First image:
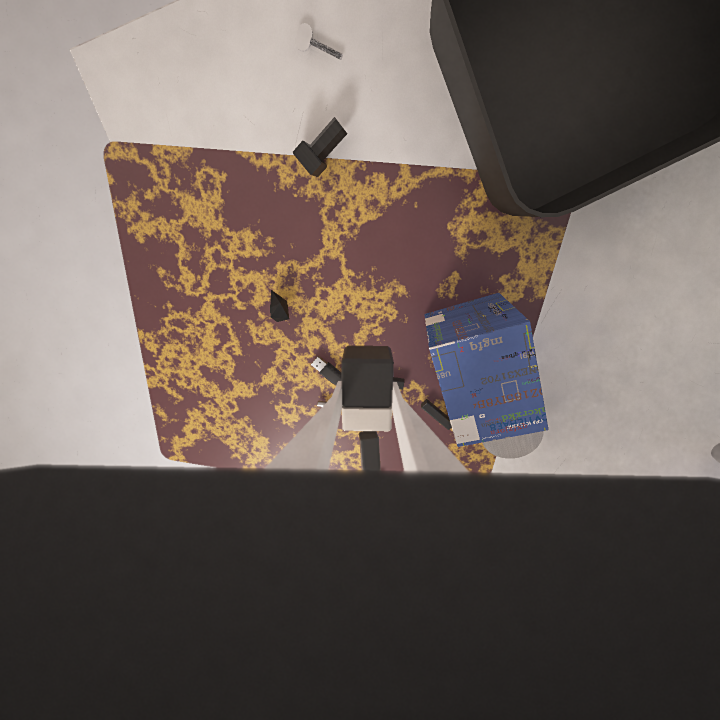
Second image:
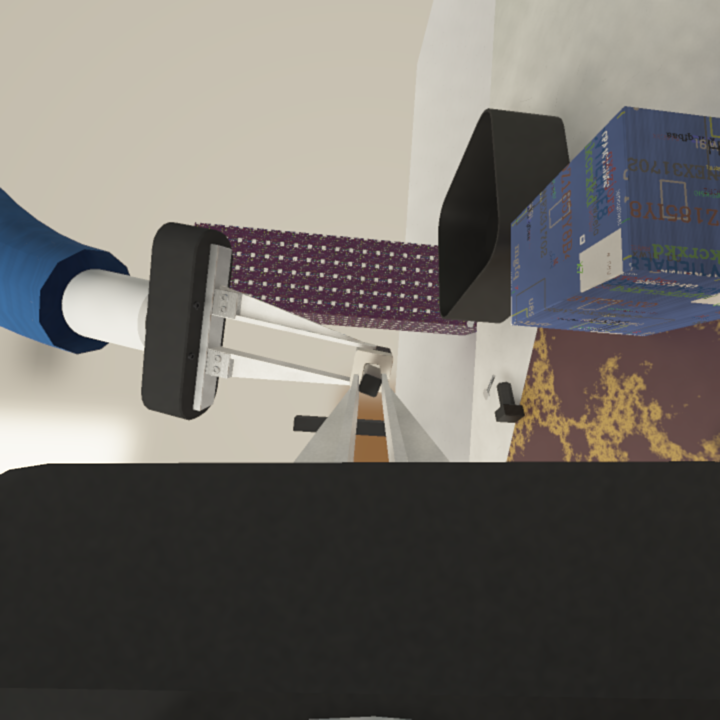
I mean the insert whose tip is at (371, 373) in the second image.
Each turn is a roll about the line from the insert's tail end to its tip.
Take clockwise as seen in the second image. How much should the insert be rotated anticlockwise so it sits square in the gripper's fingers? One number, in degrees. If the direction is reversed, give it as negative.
22

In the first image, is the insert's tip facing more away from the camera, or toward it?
toward

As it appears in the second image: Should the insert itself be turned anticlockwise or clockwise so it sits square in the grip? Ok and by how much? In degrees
anticlockwise, 22 deg
